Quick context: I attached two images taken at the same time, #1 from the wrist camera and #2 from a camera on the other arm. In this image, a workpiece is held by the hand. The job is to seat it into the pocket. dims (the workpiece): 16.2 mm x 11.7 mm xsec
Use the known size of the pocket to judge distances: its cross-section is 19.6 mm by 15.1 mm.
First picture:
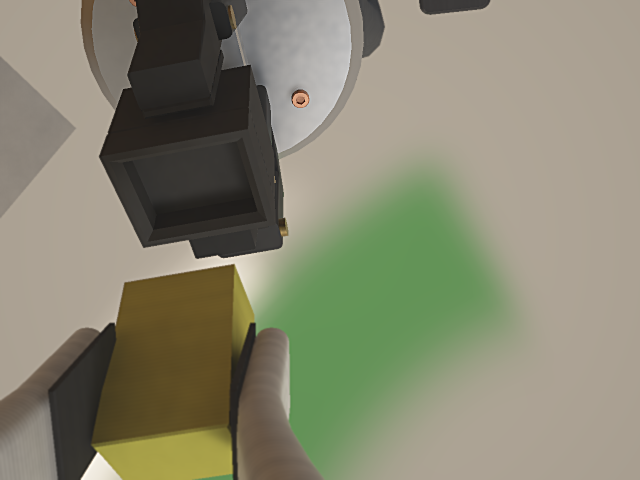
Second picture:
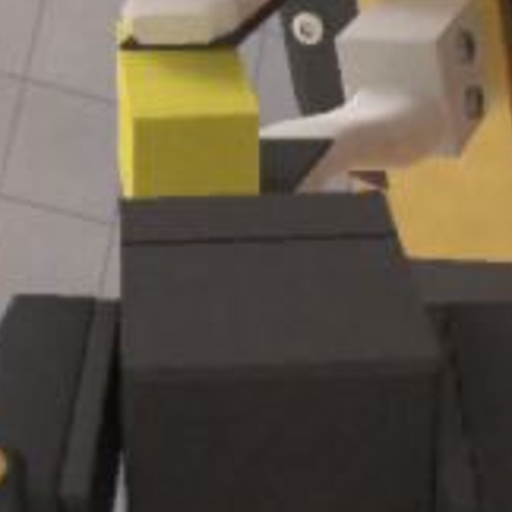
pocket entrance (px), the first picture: (192, 192)
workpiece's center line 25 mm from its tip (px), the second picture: (172, 90)
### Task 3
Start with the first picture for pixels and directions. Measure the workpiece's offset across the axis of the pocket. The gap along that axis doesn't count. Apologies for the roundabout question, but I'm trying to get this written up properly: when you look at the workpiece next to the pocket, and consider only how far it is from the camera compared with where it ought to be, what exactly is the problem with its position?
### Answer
It's too far from the camera
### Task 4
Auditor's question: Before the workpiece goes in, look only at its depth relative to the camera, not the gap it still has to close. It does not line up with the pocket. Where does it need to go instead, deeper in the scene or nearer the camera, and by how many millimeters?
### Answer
Nearer the camera, 2.5 mm
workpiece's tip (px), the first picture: (192, 297)
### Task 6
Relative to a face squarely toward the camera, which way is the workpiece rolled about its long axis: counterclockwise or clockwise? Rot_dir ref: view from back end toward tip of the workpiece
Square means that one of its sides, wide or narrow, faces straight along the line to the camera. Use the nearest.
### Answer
counterclockwise
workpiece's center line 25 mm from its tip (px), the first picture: (176, 455)
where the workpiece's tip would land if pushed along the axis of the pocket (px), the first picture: (203, 205)
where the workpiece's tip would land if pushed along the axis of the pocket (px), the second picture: (211, 326)
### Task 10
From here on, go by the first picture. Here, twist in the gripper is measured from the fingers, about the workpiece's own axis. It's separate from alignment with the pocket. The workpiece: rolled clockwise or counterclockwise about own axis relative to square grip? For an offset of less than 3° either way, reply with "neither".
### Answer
counterclockwise
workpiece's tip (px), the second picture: (196, 197)
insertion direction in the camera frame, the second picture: [0.04, 0.26, -0.97]
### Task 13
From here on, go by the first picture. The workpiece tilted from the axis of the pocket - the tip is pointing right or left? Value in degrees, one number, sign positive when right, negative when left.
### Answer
-1
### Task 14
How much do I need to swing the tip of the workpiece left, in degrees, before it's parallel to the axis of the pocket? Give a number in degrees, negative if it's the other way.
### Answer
-1
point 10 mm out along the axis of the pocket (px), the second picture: (241, 273)
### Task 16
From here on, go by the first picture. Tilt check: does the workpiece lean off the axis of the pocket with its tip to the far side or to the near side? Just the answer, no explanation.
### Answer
near side
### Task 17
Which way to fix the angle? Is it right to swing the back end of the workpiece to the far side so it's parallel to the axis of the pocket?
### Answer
no
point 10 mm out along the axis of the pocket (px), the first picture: (186, 230)
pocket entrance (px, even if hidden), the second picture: (251, 337)
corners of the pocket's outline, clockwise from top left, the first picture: (120, 167), (236, 146), (257, 216), (152, 234)
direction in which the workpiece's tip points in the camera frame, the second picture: [0.09, 0.25, -0.96]
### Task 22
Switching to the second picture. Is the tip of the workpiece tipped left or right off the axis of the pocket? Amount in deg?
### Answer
right, 3°
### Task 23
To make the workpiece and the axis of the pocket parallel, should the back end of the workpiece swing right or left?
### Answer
right
